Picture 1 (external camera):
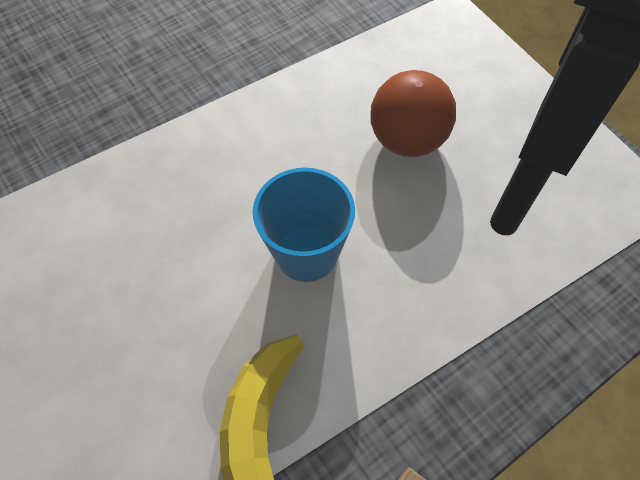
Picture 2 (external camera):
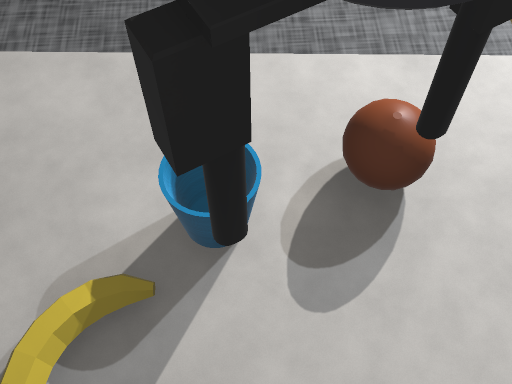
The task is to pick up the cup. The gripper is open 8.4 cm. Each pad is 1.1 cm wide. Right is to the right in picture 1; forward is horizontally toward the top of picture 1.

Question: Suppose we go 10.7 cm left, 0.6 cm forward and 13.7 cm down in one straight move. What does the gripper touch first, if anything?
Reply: Nothing
